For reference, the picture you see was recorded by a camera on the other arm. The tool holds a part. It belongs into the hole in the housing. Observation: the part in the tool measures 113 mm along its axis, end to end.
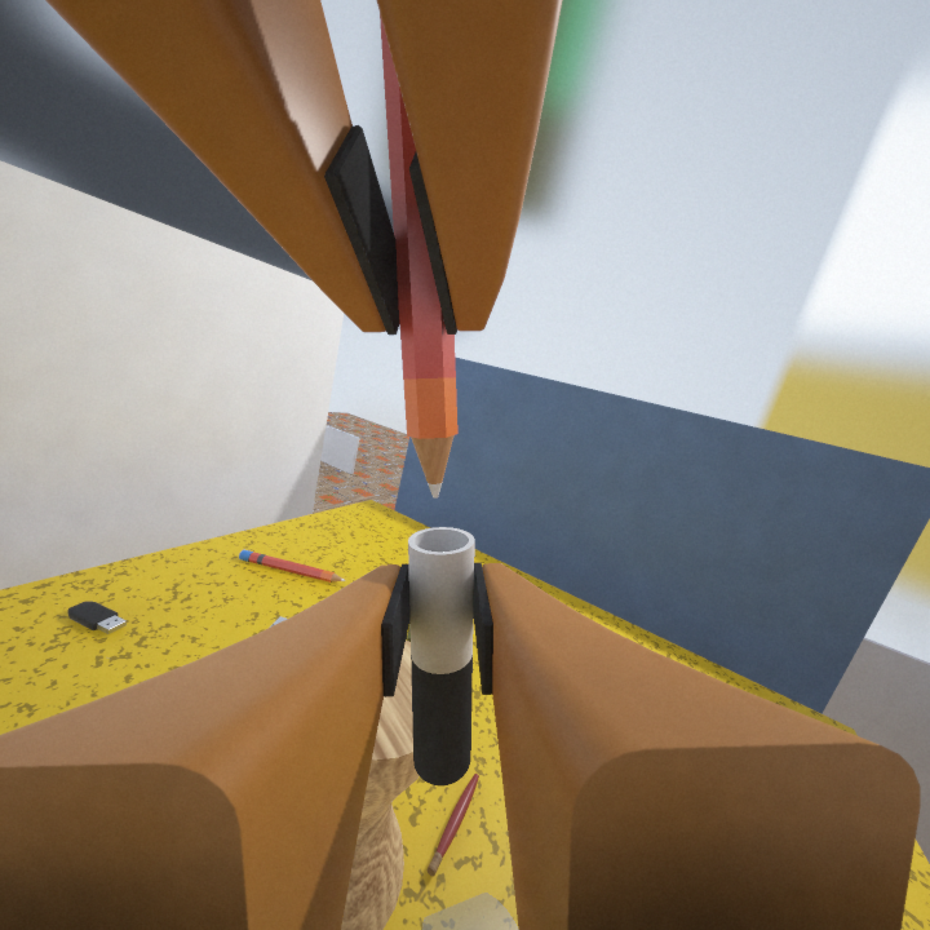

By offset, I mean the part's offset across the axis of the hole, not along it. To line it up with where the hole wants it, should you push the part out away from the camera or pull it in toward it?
Push out
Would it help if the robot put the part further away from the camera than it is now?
Yes
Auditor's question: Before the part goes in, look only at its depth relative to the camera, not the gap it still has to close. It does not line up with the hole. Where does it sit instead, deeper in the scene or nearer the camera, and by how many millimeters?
Nearer the camera, 3.1 mm
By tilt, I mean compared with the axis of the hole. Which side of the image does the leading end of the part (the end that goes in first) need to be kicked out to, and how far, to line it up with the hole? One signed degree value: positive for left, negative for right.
2°
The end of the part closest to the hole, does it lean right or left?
It leans right.
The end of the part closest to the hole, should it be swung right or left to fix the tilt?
It should be swung left.
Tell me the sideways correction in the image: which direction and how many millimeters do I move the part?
Right, 1.2 mm
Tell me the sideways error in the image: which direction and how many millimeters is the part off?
Left, 1.2 mm
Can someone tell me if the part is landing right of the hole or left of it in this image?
It's landing left of it.
